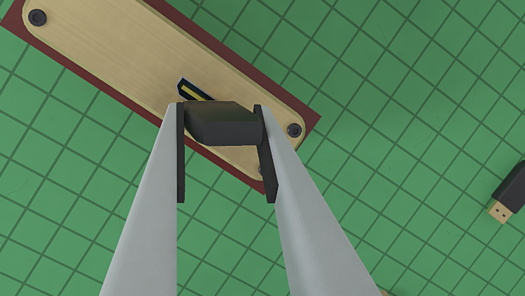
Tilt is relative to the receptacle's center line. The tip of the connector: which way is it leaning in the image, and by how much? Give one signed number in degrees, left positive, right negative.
6°

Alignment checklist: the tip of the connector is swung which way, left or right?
left

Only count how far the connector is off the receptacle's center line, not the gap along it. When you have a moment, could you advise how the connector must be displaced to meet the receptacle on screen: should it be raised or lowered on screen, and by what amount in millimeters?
Raised, 3 mm

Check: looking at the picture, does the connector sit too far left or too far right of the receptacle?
Too far right

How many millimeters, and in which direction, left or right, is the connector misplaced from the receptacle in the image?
2 mm, right

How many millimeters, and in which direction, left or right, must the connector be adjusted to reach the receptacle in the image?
2 mm, left

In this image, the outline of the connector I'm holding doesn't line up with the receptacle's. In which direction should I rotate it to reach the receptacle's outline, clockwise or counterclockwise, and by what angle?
Clockwise, 33°.

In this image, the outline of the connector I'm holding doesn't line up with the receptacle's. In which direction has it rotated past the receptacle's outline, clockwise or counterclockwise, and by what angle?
Counterclockwise, 33°.
